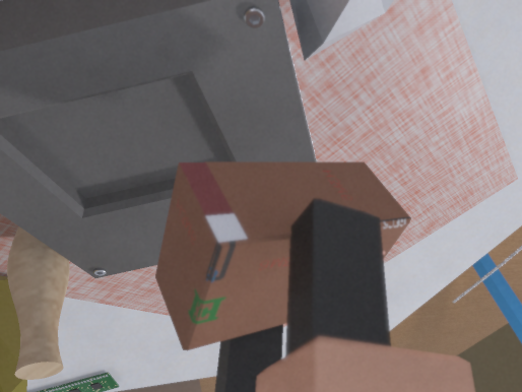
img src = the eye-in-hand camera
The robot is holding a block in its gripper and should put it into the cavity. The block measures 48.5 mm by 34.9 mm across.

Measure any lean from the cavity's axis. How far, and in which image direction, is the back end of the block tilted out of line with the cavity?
18° to the right
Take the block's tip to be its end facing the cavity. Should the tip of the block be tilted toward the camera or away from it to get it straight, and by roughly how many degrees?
Toward the camera, 8°
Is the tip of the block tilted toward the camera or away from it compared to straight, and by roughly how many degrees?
Away from the camera, 8°
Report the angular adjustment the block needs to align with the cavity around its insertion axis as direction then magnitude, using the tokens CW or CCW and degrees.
CCW 35
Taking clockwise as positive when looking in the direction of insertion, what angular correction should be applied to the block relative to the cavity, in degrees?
-35°
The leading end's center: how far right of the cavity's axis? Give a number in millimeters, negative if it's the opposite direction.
35
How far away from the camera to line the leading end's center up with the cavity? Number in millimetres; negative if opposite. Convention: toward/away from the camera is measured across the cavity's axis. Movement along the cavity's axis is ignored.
16
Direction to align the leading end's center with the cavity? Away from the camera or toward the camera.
Away
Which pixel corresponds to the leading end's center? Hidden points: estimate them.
(262, 215)
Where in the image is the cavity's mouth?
(128, 156)
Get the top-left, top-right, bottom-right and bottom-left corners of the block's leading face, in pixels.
(180, 162), (359, 162), (312, 248), (157, 272)
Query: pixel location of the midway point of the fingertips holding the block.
(287, 263)
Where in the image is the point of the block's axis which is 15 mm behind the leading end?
(288, 259)
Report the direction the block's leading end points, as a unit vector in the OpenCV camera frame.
[-0.48, -0.73, 0.49]
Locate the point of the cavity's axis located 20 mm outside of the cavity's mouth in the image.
(122, 211)
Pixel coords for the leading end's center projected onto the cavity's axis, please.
(119, 248)
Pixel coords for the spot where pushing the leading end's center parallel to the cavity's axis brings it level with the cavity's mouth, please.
(252, 126)
